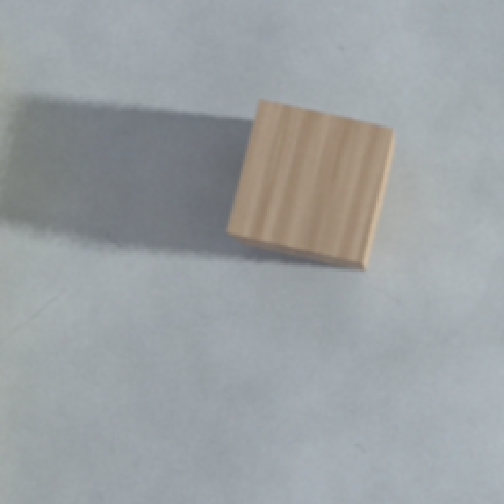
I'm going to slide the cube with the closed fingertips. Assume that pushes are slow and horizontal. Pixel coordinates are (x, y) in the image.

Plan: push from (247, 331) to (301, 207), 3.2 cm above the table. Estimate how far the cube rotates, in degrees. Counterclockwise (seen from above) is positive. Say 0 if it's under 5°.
0
